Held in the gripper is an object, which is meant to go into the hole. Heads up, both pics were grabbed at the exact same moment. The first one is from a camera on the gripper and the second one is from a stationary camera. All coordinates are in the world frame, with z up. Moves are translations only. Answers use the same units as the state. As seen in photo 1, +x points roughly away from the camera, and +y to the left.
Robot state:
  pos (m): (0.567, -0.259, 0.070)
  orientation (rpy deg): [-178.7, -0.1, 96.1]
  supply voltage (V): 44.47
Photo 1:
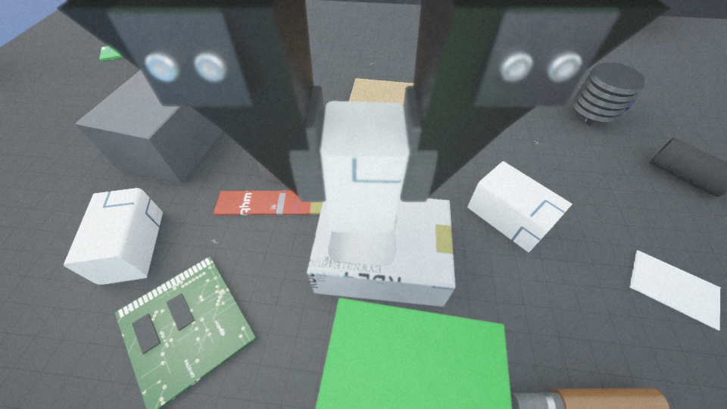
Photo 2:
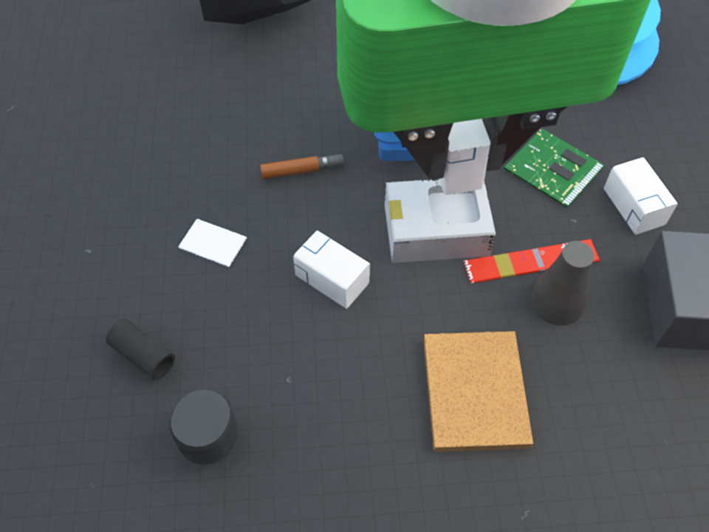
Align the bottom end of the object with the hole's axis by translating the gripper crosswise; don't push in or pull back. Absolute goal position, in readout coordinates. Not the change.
(0.569, -0.260, 0.070)
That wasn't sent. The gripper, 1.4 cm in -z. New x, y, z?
(0.567, -0.259, 0.056)
